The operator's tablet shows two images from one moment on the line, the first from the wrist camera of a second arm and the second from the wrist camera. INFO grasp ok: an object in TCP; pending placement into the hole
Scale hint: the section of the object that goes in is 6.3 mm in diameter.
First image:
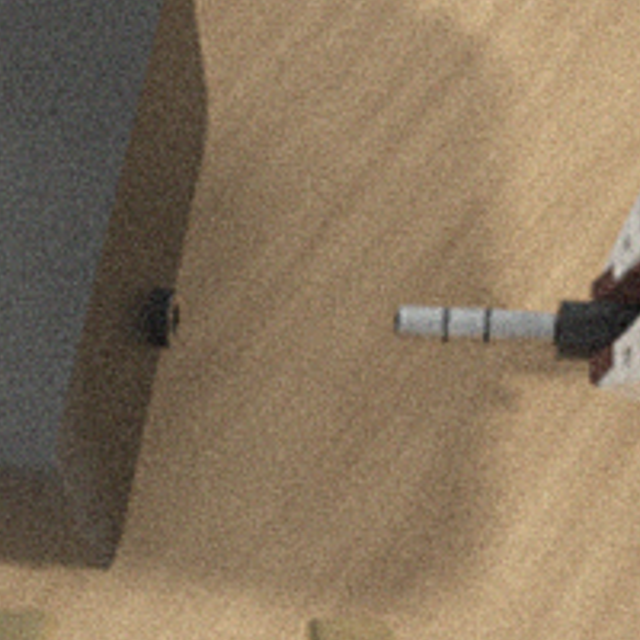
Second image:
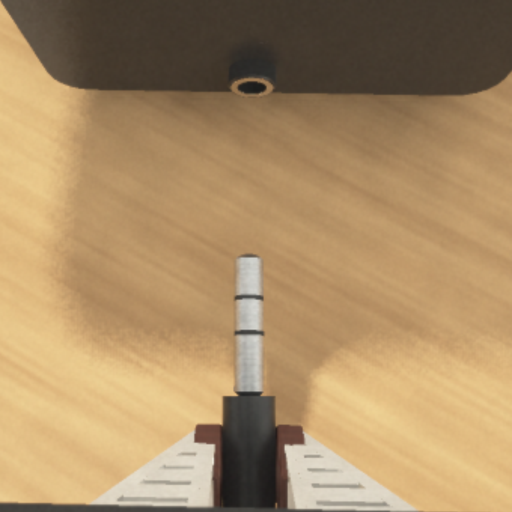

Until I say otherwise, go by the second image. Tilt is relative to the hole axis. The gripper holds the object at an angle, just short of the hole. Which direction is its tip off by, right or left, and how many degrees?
Left, 2 degrees

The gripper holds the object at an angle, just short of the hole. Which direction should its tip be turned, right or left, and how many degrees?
Right, 2 degrees

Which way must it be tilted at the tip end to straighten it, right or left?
right

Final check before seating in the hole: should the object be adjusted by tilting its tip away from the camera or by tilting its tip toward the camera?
It should be adjusted by tilting its tip 3° toward the camera.

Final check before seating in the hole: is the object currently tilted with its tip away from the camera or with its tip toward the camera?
It is tilted with its tip 3° away from the camera.

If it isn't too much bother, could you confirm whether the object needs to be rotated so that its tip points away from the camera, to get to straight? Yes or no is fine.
No

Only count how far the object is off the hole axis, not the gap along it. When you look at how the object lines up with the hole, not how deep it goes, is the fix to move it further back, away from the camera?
Yes

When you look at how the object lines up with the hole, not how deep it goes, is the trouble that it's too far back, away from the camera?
No

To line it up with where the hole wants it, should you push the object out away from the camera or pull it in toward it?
Push out
